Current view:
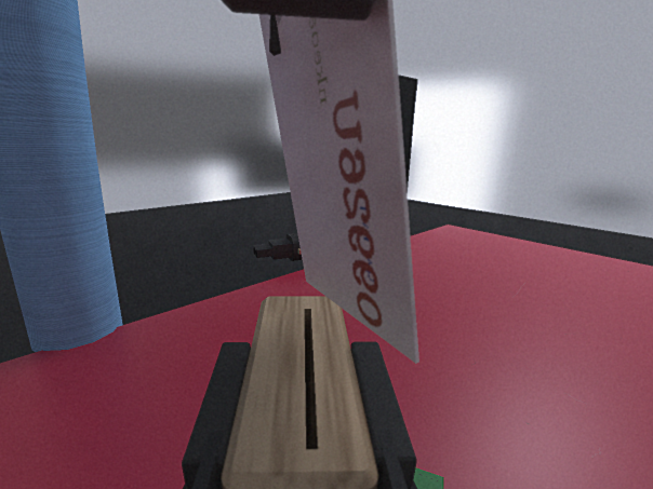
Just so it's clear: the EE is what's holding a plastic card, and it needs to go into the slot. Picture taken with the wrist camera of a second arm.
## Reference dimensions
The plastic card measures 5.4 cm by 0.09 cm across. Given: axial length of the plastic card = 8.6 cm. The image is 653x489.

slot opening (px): (309, 359)
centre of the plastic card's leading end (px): (348, 312)
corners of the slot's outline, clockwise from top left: (304, 308), (311, 308), (318, 449), (305, 449)
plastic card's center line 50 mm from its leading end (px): (322, 123)
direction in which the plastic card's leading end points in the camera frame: [0.16, 0.94, 0.29]
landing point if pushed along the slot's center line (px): (346, 354)
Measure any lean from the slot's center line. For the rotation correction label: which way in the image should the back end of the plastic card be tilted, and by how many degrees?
Right, 10°
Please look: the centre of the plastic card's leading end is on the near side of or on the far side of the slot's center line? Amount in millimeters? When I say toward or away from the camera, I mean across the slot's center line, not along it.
far side, 3.2 mm
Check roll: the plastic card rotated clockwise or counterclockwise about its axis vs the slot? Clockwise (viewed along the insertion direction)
counterclockwise
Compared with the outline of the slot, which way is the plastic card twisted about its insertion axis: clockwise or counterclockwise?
It's twisted counterclockwise.
